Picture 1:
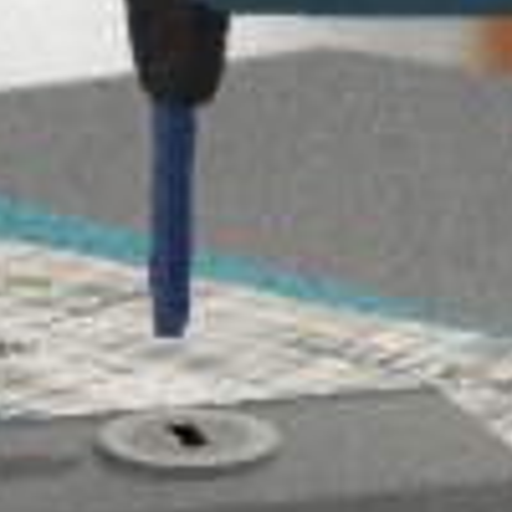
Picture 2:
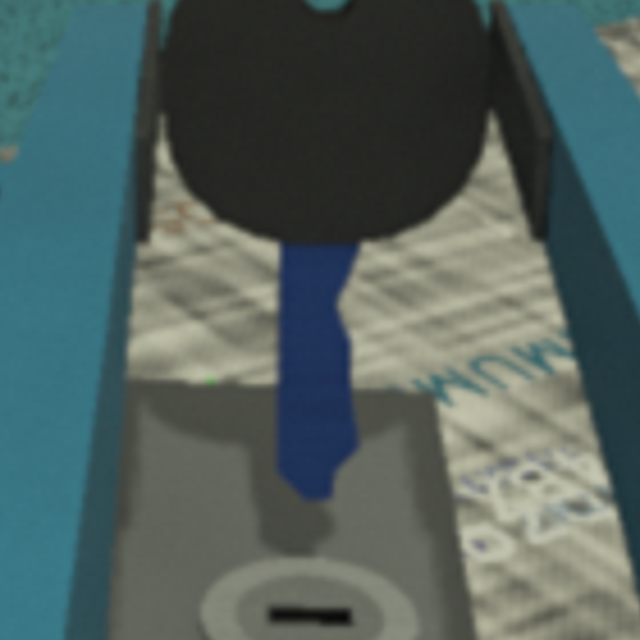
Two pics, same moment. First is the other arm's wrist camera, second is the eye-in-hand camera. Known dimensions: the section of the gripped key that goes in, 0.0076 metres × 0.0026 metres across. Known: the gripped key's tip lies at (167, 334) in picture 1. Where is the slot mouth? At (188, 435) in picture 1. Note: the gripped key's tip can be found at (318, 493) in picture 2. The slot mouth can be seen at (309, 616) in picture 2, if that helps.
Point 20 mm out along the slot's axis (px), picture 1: (190, 256)
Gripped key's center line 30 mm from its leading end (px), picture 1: (172, 52)
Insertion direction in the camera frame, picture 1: [0.02, 0.94, 0.33]
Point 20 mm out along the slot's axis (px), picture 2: (326, 424)
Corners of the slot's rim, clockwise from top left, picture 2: (266, 605), (352, 609), (353, 626), (266, 623)
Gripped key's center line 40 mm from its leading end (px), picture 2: (326, 68)
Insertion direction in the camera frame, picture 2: [-0.05, 0.94, 0.34]
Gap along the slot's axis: 1.16 cm
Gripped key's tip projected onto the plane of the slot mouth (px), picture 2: (309, 601)
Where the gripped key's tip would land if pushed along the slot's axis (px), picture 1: (167, 437)
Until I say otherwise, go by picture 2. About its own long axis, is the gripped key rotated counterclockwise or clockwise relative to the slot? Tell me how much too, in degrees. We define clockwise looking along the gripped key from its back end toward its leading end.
0 deg
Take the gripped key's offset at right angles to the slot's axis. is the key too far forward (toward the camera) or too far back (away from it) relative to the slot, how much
too far back, 2.4 mm
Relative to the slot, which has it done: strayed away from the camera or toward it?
away
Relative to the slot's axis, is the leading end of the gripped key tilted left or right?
Right
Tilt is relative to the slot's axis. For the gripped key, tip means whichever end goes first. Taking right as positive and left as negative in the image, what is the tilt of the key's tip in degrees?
3°
